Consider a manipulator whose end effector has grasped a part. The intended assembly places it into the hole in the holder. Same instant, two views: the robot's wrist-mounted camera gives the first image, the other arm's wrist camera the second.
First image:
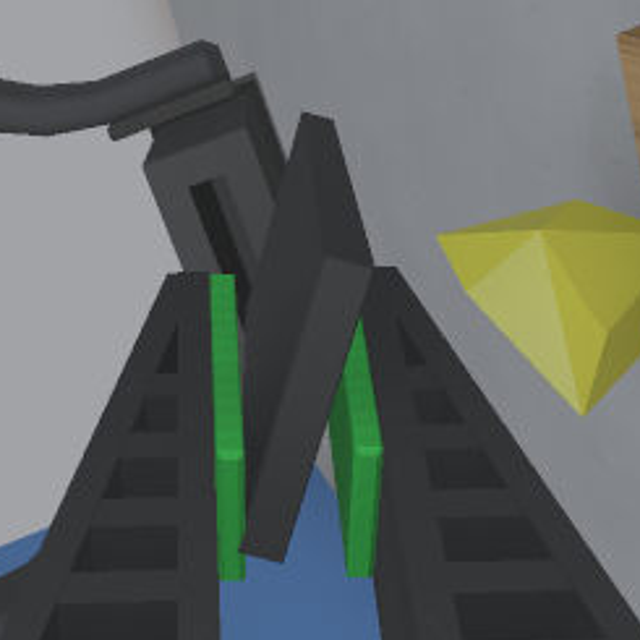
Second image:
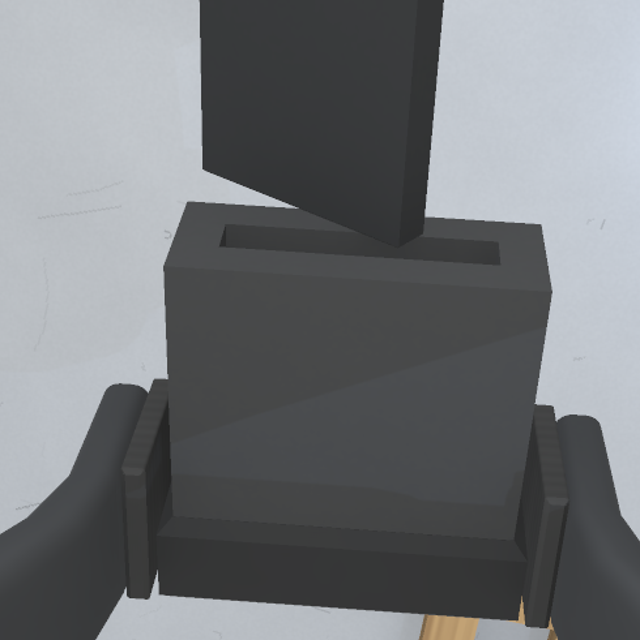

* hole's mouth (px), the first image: [243, 276]
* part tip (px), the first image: [289, 214]
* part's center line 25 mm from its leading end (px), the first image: [292, 266]
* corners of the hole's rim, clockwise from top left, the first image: [187, 187], [224, 173], [296, 363], [260, 375]
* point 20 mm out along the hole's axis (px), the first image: [240, 324]
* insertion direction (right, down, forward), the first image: [0.05, -0.33, 0.94]
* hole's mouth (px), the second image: [360, 244]
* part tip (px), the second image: [308, 202]
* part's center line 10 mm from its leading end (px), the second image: [311, 104]
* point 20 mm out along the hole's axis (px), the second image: [373, 31]
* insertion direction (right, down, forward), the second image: [-0.04, 0.83, 0.56]
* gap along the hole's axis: 0.2 mm
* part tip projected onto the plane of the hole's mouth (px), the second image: [308, 203]
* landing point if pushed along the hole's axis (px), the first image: [288, 214]
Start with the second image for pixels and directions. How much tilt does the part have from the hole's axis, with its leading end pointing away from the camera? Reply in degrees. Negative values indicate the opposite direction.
0
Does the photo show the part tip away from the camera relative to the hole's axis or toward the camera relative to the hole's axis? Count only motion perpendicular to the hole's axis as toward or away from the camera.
away
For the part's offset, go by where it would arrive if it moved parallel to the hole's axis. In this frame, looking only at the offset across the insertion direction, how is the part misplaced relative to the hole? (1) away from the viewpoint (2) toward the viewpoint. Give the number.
1
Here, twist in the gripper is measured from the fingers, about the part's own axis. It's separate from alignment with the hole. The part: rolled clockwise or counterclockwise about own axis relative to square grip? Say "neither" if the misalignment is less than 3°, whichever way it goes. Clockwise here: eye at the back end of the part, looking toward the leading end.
clockwise
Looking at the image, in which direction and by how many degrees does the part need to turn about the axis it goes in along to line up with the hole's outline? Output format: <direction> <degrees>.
counterclockwise 36
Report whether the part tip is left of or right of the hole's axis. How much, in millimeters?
5.1 mm left
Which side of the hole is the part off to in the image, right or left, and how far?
Left, 5.1 mm
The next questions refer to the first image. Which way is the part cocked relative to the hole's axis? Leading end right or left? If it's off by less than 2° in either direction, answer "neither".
neither
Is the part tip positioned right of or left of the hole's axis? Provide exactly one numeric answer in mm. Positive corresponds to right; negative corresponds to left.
5.5
